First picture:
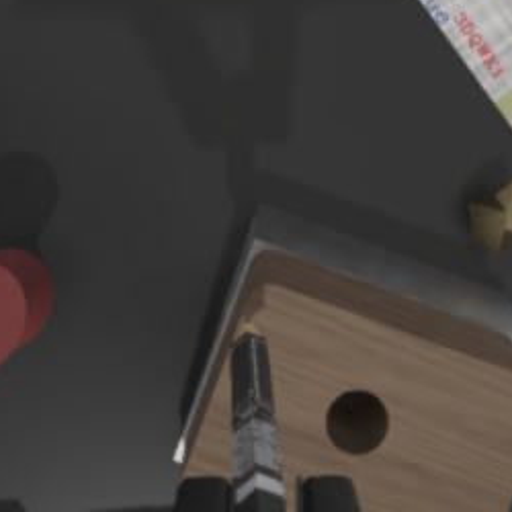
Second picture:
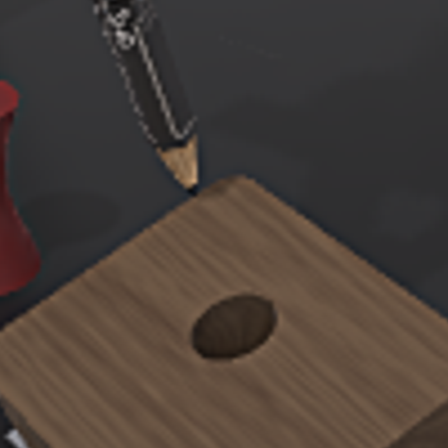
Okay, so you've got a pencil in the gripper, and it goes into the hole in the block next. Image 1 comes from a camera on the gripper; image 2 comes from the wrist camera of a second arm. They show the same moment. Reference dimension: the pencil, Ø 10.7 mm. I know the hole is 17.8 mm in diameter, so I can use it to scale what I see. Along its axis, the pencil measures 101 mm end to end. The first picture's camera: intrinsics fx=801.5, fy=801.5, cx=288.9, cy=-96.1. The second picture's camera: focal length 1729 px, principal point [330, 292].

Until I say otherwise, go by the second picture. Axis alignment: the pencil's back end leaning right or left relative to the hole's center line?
right

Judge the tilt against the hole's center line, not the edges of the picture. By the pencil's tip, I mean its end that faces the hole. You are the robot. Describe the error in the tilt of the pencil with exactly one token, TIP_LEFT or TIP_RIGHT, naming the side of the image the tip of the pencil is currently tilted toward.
TIP_LEFT

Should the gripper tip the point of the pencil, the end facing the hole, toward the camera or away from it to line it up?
Toward the camera

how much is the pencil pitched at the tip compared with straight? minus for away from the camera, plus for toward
-2°

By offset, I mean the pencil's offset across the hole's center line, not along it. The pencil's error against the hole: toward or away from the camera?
Away

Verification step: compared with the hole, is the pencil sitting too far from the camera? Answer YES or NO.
YES
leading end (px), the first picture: [247, 321]
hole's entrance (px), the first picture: [357, 422]
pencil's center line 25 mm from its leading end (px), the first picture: [250, 368]
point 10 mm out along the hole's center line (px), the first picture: [361, 445]
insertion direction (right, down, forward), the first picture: [-0.02, 0.03, 1.00]
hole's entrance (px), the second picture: [233, 326]
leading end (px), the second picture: [195, 196]
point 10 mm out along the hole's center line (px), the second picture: [217, 290]
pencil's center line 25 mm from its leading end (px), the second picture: [161, 104]
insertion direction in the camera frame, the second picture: [0.28, 0.70, 0.66]
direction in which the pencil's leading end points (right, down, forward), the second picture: [0.22, 0.70, 0.68]
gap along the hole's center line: 1.4 mm
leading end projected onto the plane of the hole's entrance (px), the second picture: [197, 201]
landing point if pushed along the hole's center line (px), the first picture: [247, 319]

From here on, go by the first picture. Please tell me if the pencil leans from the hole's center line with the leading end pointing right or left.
left
